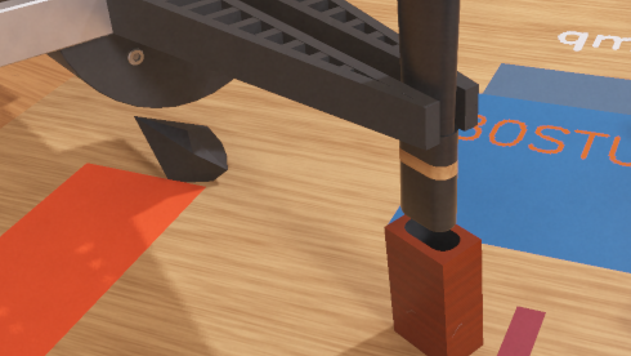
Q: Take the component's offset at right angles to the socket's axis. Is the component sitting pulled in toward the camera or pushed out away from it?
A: Pulled in toward the camera, 5.3 mm.

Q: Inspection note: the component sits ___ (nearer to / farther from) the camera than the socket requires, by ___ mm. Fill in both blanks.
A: Nearer to, 5.3 mm

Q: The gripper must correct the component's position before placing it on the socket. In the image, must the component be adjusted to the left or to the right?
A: To the right

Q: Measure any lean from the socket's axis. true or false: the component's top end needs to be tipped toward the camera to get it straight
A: true

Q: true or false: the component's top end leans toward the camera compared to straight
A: false

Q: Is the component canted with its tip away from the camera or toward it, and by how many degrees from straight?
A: Tip toward the camera, 3°

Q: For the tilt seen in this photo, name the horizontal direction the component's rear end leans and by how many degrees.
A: Right, 3°
